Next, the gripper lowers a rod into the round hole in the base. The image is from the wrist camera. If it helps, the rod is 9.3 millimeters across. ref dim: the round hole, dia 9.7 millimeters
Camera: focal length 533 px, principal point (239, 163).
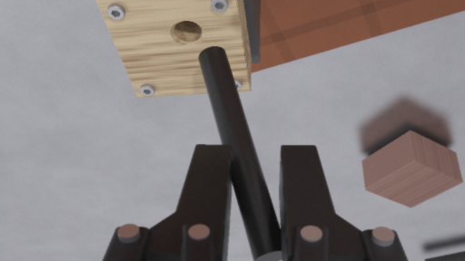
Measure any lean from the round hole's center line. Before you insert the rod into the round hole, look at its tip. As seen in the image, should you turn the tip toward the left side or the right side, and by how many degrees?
The right side, 16 degrees
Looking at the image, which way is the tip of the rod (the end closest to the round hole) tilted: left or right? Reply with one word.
left
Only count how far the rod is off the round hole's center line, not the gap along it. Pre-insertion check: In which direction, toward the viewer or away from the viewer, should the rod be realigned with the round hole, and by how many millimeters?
Away from the viewer, 1 mm
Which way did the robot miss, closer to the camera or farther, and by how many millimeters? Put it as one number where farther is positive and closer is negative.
-1 mm
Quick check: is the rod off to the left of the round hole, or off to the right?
It's off to the right.
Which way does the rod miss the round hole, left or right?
right
